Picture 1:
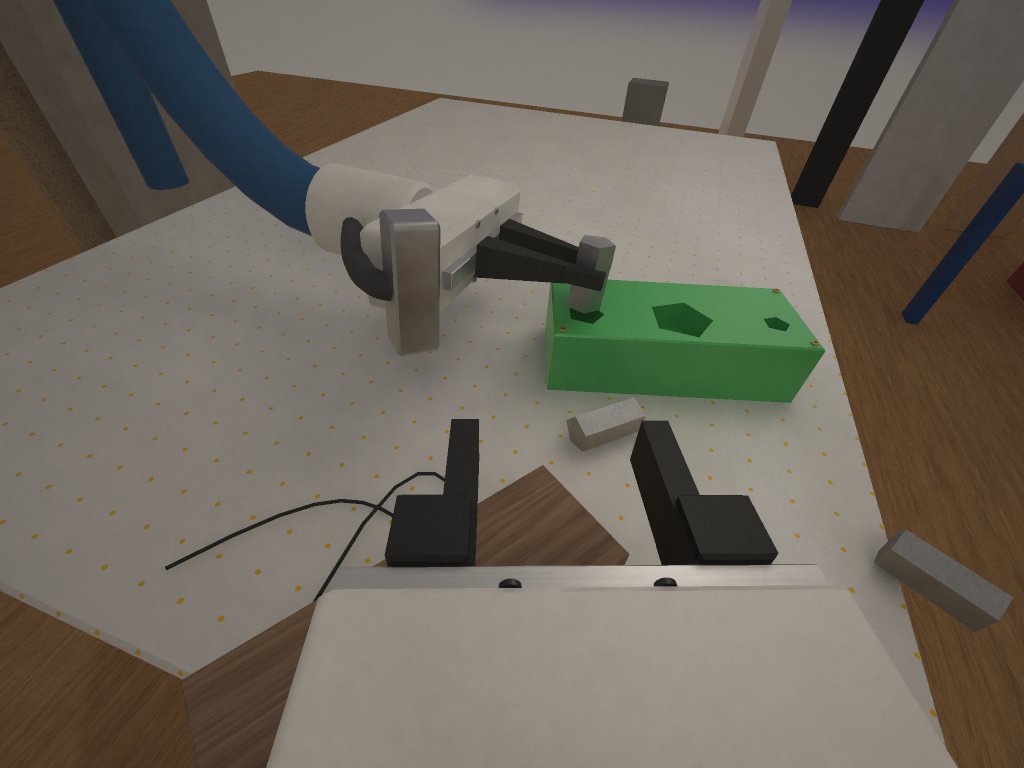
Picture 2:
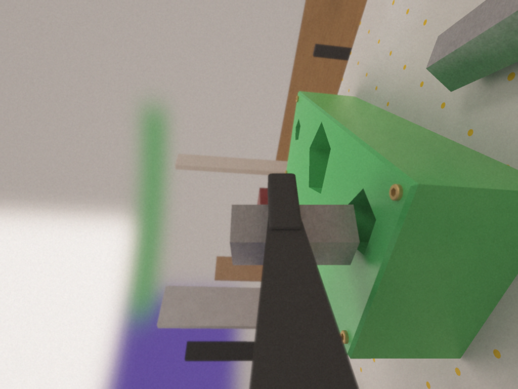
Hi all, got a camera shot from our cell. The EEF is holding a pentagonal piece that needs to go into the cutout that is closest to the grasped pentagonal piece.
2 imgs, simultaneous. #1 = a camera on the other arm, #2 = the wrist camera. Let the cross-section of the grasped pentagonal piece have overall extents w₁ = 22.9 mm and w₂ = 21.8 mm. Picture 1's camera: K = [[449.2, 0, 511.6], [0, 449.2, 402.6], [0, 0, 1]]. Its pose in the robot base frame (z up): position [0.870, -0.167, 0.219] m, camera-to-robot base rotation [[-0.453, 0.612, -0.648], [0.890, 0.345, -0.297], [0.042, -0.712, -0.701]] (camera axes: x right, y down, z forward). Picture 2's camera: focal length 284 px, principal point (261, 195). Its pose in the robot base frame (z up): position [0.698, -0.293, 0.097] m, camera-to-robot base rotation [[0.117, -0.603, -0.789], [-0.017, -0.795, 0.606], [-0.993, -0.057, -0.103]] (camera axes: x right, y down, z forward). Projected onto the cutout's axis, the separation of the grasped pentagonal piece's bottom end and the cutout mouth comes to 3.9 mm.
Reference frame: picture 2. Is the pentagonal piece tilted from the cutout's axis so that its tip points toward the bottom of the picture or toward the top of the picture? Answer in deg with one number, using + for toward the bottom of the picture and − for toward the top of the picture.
-3
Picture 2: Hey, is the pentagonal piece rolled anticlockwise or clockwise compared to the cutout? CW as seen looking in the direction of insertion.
Clockwise
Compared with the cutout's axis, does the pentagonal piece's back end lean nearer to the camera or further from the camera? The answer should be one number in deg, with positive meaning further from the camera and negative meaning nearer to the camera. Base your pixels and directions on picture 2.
+6
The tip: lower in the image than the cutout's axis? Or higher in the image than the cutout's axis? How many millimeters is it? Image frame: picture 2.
4.3 mm lower
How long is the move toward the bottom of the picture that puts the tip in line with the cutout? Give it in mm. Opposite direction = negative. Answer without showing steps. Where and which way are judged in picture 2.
-4.3
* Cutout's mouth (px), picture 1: (585, 313)
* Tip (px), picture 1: (582, 305)
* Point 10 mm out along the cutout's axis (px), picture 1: (587, 300)
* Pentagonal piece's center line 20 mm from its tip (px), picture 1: (588, 277)
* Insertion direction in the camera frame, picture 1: [-0.04, 0.71, 0.70]
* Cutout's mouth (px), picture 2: (358, 221)
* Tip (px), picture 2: (348, 232)
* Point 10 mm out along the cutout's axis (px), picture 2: (333, 220)
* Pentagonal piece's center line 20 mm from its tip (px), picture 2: (296, 232)
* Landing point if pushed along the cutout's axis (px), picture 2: (358, 232)
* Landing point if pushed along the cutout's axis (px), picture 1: (581, 310)
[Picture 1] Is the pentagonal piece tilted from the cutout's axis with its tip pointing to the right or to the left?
Left
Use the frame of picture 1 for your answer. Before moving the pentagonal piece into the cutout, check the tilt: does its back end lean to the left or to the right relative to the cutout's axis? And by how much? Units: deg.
3° right
